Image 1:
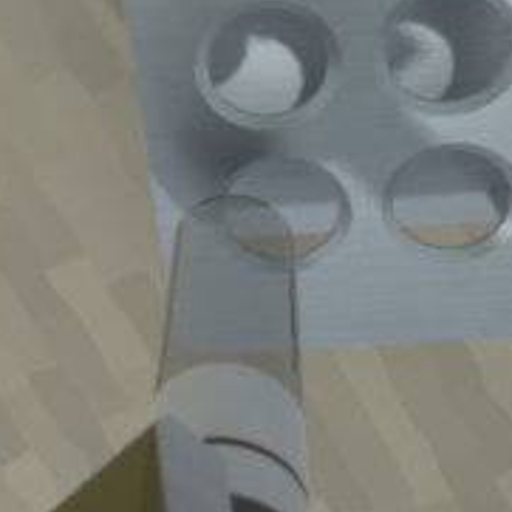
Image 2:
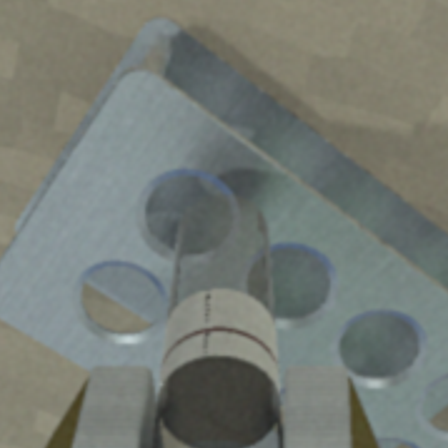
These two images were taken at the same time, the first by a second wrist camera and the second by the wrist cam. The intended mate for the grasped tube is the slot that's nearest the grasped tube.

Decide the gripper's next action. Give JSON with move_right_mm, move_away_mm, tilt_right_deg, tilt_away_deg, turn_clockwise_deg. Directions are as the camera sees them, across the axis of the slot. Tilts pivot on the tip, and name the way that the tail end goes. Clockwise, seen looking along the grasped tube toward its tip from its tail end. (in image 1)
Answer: {"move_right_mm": 7.6, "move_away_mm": 4.5, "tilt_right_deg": 3, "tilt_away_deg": 2, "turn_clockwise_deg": 0}
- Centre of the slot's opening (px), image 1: (281,216)
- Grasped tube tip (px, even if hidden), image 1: (234,243)
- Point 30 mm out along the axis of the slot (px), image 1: (299,344)
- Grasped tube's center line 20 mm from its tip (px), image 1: (230,331)
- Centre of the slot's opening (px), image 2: (188,218)
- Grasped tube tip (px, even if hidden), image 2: (223,234)
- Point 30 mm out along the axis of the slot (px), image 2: (172,294)
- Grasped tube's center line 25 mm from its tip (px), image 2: (221,299)
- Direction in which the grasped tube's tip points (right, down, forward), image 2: [0.01, -0.61, 0.79]
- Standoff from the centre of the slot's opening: 0.0128 m
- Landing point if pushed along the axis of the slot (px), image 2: (227,204)
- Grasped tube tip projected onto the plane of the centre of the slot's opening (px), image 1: (231,195)
